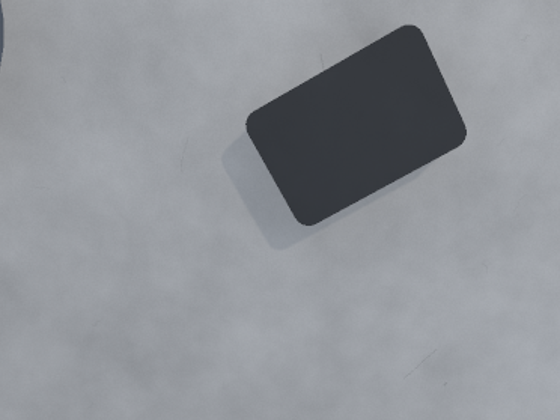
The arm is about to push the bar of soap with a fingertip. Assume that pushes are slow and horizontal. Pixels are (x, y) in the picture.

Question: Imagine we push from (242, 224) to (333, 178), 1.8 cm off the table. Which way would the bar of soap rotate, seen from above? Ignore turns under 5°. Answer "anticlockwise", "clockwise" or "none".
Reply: anticlockwise
